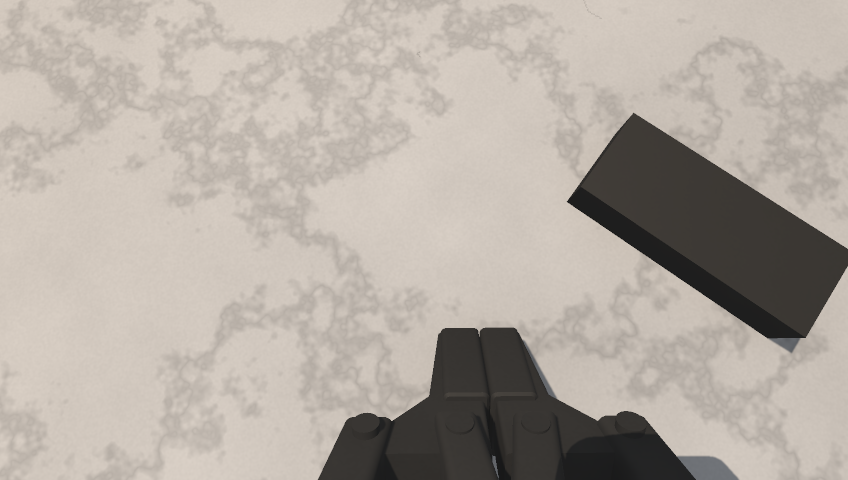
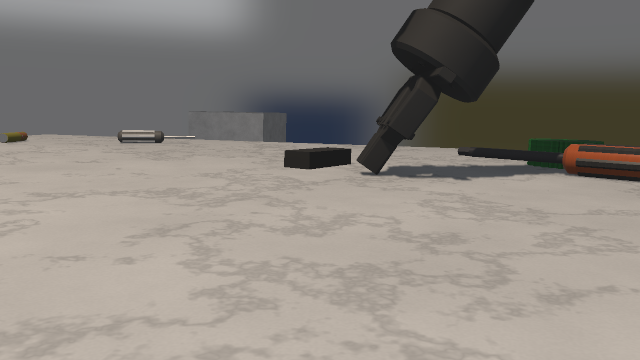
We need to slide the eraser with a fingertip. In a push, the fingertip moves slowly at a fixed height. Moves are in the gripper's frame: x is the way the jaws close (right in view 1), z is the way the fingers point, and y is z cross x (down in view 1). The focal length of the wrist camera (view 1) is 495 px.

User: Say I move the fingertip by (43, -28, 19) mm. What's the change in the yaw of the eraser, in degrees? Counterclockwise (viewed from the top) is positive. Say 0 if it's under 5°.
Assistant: -28
